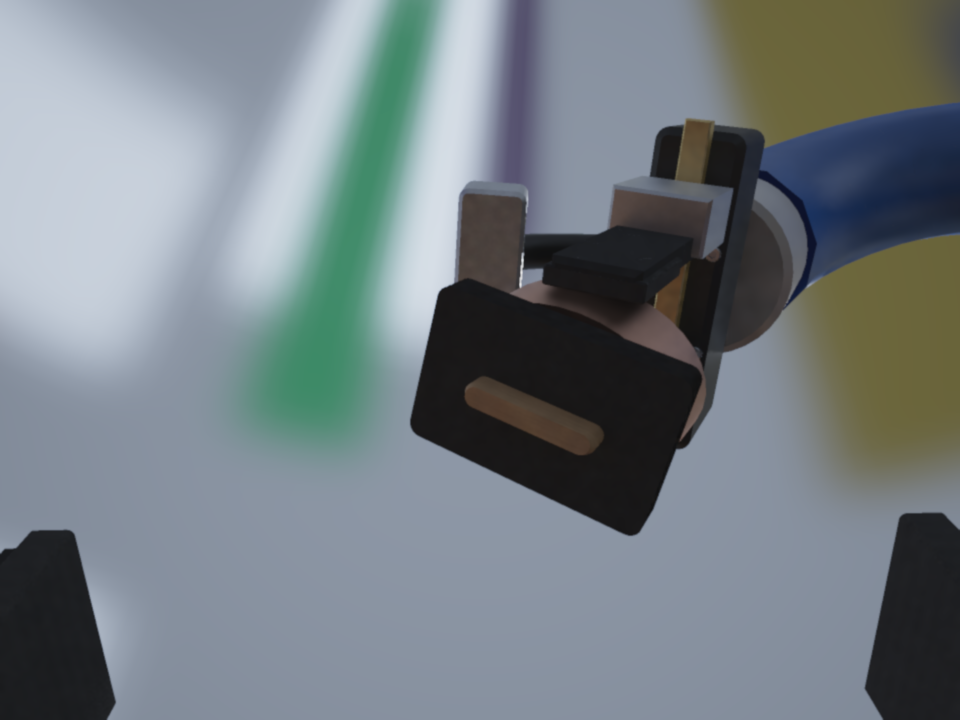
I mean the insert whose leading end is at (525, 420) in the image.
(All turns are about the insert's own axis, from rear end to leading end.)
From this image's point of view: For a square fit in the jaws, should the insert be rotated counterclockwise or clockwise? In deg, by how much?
counterclockwise, 9°

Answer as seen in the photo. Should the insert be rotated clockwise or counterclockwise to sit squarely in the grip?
counterclockwise
